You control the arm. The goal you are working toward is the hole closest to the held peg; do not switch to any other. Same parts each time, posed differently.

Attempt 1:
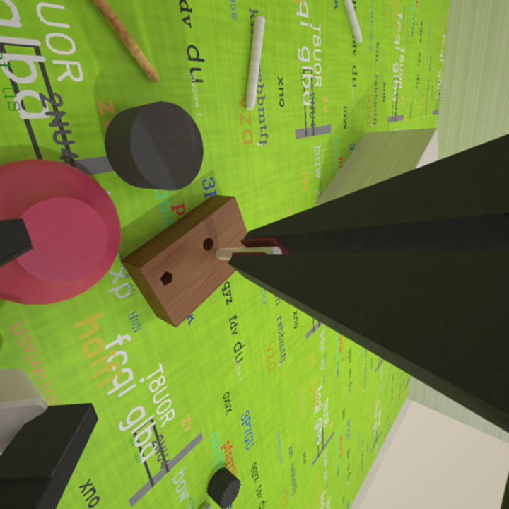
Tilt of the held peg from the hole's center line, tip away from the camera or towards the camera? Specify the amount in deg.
17° away
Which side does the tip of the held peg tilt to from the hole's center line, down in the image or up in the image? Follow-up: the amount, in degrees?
7° down
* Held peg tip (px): [218, 254]

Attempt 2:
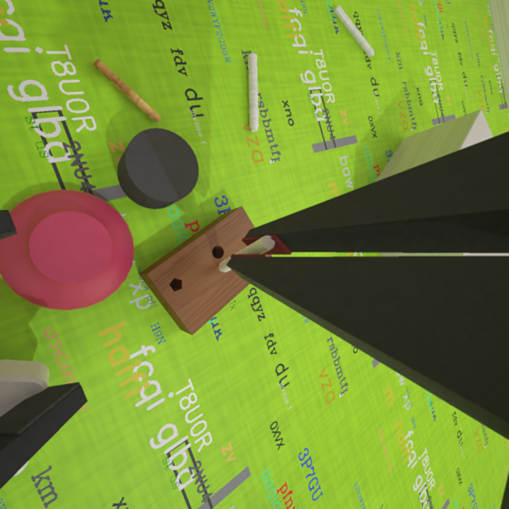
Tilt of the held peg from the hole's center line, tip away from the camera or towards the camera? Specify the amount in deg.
4° away
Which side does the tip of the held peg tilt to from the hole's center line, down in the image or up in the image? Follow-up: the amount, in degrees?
11° down
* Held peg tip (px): [222, 267]

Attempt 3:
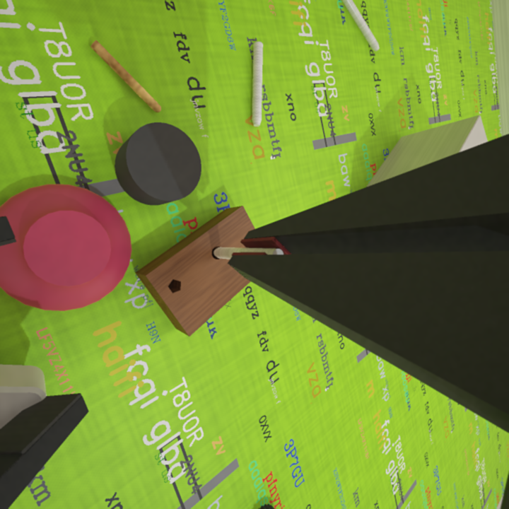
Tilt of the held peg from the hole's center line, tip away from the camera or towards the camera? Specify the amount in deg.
0°
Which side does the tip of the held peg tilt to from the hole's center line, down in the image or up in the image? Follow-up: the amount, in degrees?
0°
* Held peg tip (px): [217, 252]

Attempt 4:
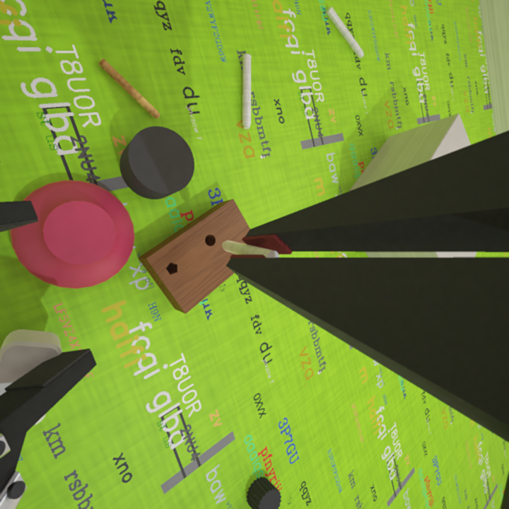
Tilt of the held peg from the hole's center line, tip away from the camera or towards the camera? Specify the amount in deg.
7° away
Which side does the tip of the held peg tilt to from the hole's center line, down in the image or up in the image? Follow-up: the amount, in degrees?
7° up
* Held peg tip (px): [225, 245]
